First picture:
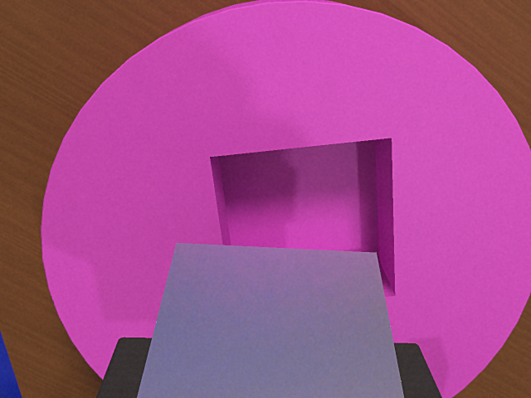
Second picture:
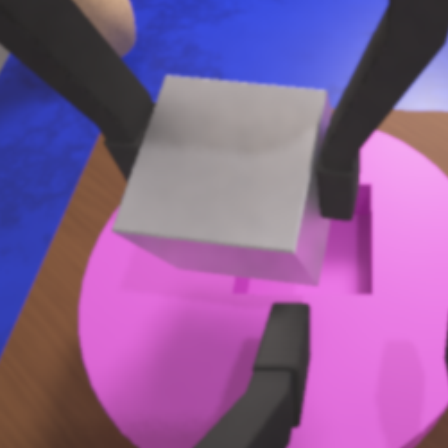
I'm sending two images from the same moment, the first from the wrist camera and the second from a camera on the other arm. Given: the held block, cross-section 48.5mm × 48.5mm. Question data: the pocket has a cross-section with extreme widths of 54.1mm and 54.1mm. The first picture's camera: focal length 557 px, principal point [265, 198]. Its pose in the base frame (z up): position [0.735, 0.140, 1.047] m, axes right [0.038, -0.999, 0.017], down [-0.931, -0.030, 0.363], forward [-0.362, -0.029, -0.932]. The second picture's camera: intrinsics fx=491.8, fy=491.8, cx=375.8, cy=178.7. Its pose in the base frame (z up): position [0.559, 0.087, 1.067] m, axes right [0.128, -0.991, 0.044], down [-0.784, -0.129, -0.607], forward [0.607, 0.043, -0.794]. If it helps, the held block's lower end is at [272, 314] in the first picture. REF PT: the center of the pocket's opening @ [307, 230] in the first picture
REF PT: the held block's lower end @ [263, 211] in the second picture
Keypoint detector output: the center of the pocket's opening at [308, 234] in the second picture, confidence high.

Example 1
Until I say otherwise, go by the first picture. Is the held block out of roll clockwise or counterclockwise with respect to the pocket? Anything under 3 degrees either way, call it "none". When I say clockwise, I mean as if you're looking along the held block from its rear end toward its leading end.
clockwise
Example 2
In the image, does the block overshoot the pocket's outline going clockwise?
Yes.
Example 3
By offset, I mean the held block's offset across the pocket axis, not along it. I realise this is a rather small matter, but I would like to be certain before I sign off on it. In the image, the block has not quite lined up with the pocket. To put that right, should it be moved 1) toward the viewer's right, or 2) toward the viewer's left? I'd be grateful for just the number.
1
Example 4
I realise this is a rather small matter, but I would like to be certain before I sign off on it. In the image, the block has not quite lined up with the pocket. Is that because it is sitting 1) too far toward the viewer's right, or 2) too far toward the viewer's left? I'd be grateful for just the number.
2
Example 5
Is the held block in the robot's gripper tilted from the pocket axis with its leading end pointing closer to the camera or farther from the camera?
closer
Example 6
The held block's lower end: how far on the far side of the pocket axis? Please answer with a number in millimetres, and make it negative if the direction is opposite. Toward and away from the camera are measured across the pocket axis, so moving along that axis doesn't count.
9.1
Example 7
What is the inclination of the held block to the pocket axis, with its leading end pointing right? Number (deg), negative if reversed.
5
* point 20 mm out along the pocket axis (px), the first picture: [313, 259]
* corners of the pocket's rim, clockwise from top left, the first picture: [209, 156], [391, 137], [395, 295], [232, 312]
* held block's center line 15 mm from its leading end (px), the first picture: [270, 360]
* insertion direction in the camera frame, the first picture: [-0.02, -0.36, 0.93]
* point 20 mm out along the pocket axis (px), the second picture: [304, 207]
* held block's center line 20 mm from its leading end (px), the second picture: [248, 190]
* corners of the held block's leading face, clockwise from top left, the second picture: [216, 145], [339, 158], [317, 285], [181, 268]
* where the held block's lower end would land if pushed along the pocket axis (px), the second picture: [274, 253]
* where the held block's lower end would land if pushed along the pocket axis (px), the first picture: [269, 260]
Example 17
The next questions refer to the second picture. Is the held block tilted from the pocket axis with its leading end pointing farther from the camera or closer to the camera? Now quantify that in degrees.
13 degrees farther
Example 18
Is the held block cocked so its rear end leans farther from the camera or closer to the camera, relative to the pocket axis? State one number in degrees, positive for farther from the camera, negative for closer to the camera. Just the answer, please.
-13
